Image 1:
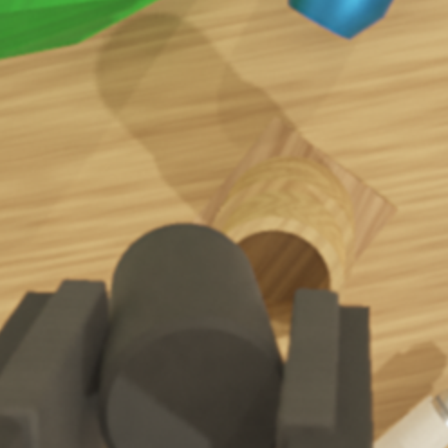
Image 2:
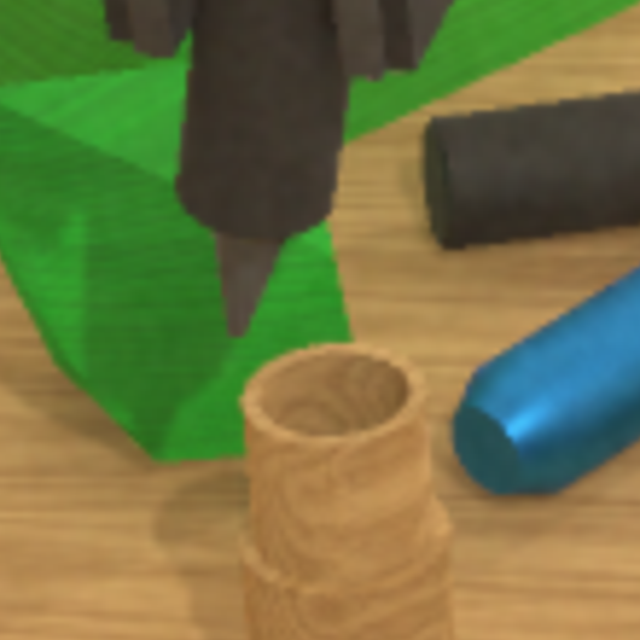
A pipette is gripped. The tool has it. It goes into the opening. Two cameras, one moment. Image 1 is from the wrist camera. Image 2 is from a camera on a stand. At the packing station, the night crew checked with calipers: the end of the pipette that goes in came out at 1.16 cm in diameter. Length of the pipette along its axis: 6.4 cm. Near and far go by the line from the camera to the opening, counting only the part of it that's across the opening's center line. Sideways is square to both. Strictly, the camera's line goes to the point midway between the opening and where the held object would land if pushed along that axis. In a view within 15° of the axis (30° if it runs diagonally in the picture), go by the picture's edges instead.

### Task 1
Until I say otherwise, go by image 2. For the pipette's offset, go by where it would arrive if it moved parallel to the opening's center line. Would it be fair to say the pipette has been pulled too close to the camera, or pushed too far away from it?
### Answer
pushed
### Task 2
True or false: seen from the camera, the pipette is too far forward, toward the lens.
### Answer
False
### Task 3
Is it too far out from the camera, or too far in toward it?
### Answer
Too far out from the camera, 11 mm.
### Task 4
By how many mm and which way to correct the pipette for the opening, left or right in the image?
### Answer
12 mm right
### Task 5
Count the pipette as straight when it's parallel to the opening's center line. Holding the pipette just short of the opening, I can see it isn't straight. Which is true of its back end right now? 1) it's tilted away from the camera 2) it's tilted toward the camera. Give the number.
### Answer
2
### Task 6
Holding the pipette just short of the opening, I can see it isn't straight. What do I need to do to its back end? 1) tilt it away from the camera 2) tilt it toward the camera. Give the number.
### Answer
1
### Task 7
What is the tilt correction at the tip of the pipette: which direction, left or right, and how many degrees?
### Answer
Right, 10°
